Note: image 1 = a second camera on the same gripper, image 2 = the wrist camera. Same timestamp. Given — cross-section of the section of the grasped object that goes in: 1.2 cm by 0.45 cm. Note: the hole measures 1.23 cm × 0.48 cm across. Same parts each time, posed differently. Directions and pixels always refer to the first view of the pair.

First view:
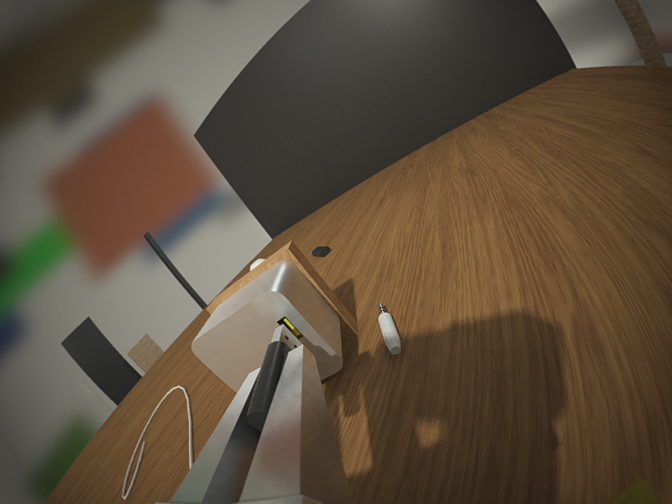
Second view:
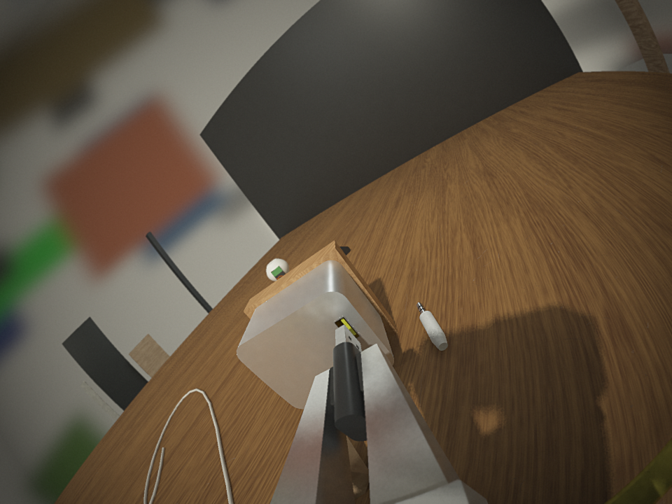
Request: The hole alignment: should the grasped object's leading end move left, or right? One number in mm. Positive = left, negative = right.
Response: 0.0

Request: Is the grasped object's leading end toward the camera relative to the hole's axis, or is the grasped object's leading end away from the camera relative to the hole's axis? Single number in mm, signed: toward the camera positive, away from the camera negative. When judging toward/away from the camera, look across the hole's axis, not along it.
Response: 0.0

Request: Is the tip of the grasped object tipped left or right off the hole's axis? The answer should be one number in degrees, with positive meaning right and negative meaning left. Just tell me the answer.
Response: 0

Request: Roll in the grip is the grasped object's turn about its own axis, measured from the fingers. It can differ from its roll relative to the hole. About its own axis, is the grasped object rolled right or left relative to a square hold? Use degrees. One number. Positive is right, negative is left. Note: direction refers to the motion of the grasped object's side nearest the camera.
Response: 0
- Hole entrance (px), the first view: (290,329)

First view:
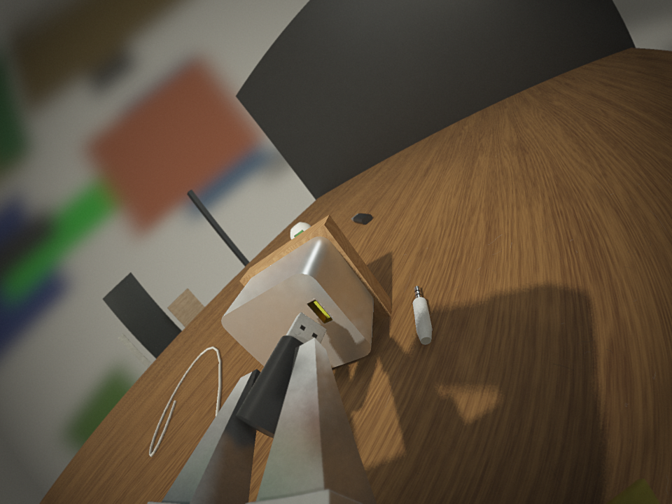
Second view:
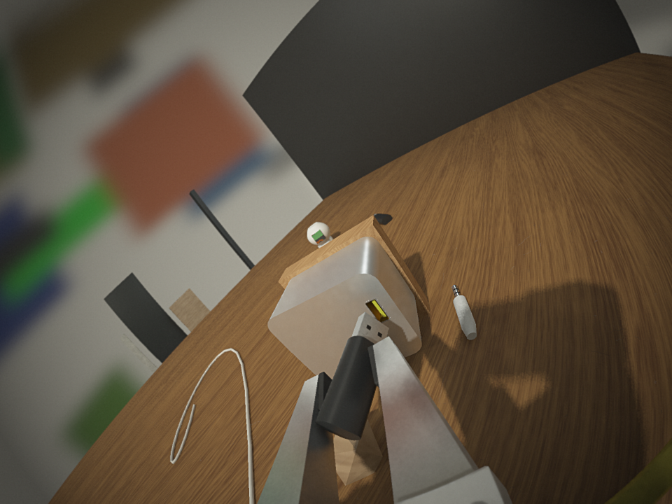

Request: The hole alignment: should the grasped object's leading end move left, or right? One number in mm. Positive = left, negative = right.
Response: -1.8

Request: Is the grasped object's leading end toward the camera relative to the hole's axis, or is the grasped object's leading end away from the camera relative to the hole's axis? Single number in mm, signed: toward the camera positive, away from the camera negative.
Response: 1.5

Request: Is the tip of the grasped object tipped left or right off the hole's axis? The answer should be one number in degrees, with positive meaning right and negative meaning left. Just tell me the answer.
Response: 7

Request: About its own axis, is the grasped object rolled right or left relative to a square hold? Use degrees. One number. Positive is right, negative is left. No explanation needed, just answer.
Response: -21
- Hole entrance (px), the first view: (320,311)

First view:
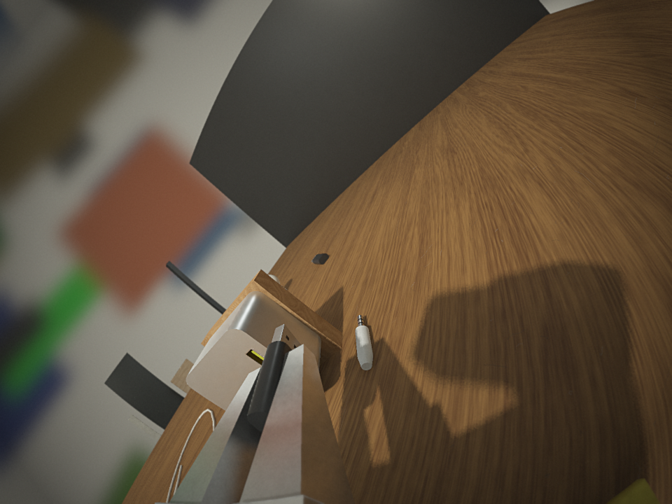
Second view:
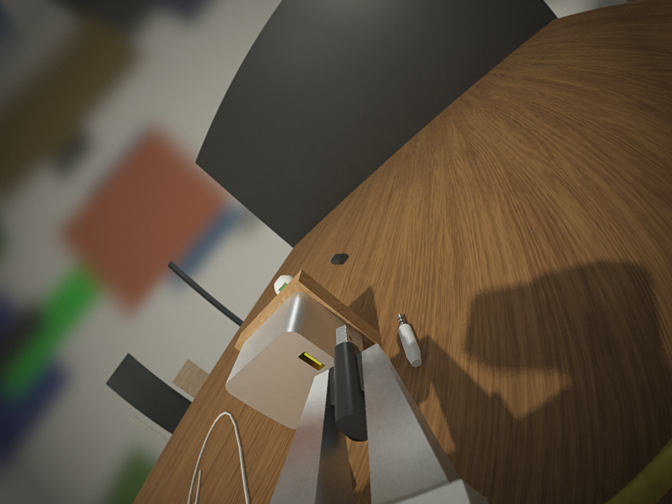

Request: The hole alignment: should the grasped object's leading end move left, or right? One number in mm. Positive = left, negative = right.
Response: 9.1

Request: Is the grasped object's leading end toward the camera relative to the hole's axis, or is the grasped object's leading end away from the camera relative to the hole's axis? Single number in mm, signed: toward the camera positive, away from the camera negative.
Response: 20.4

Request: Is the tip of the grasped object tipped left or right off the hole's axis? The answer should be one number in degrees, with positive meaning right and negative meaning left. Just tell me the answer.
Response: -1

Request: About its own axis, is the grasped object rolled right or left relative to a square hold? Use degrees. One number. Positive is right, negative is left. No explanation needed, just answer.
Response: 5
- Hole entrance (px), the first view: (259,359)

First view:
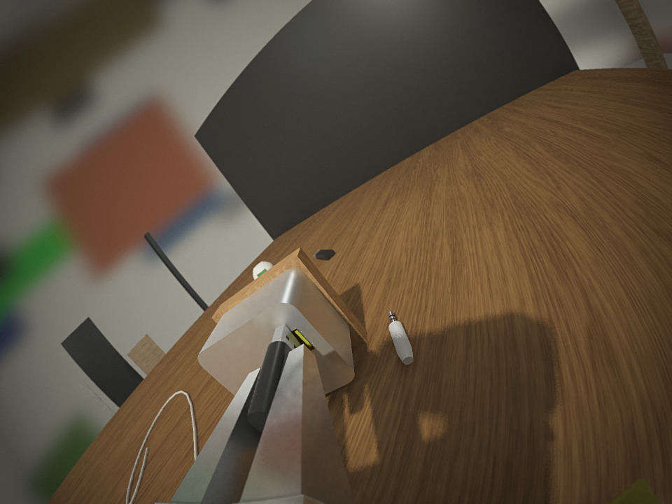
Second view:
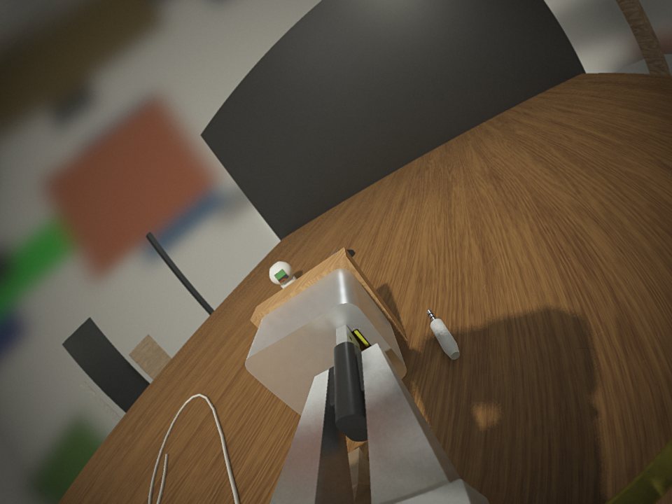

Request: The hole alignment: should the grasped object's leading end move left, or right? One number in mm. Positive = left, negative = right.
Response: -5.6

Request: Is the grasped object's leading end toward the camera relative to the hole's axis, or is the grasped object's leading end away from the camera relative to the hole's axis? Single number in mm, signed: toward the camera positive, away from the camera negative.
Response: 1.3

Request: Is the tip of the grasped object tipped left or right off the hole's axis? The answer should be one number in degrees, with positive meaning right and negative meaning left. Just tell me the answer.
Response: 0

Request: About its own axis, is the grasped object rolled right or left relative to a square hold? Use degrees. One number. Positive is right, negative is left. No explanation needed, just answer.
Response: 5
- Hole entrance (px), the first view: (301,341)

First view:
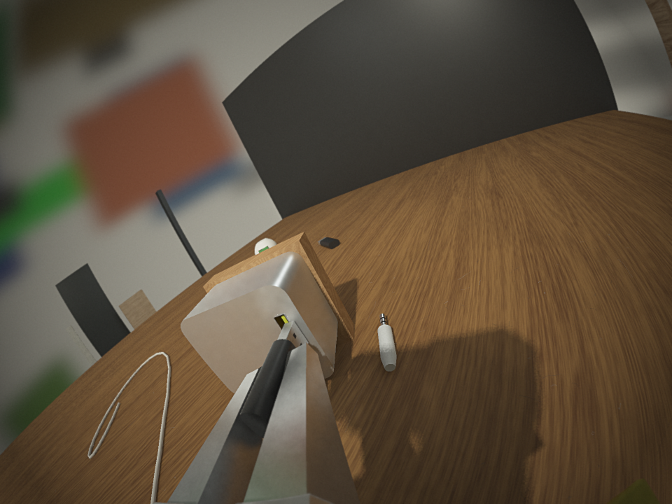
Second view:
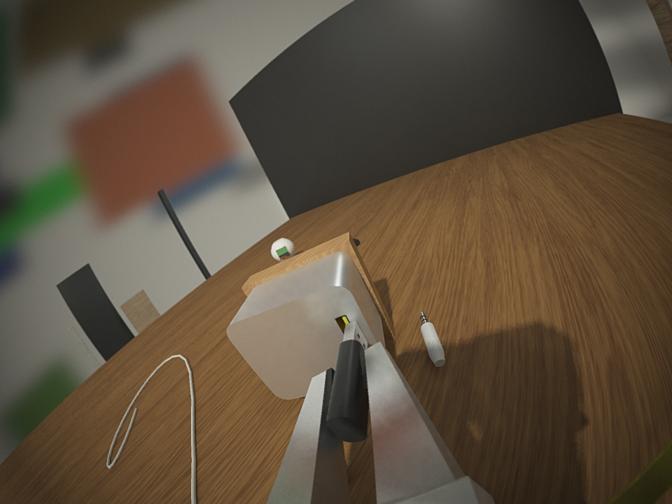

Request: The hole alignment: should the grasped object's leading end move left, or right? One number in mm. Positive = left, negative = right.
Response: 4.5

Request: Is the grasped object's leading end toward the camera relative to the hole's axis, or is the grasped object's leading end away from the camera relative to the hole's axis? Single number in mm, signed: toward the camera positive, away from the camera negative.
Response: -0.8

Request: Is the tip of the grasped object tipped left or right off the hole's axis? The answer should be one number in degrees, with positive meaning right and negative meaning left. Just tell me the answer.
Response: 3

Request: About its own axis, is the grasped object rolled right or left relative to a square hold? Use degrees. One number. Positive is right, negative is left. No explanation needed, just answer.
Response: 9
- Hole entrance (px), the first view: (286,327)

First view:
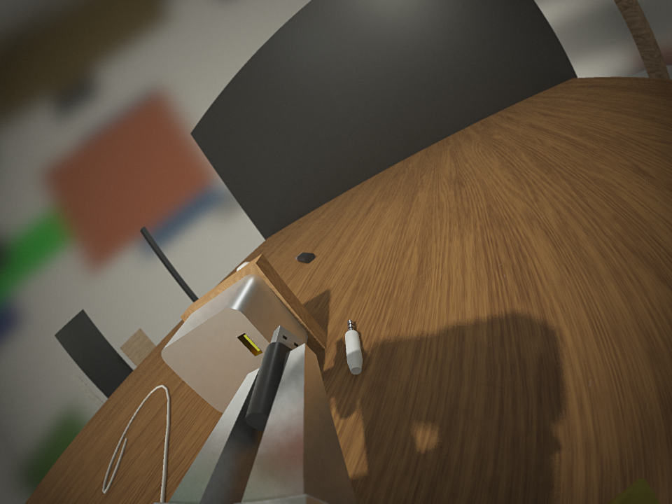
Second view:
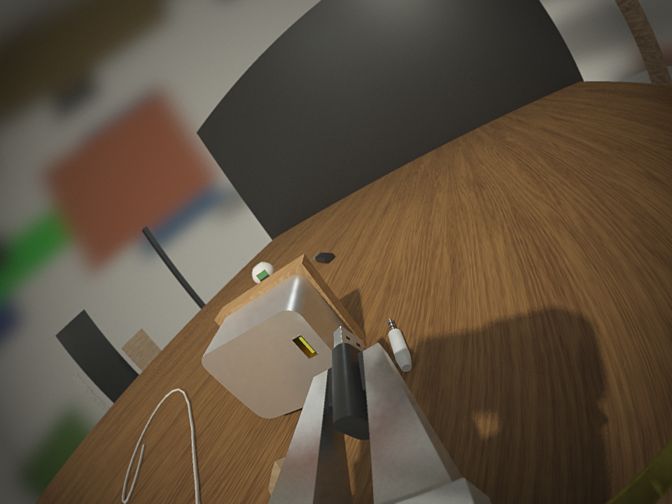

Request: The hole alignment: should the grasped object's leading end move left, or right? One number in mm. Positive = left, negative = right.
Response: 14.4

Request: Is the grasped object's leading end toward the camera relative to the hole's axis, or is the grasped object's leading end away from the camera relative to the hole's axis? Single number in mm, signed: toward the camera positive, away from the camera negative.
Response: 12.4

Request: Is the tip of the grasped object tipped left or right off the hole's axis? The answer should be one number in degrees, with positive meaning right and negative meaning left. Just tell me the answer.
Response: 0

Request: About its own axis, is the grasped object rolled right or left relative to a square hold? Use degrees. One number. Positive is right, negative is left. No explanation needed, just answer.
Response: -15
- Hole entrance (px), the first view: (250,345)
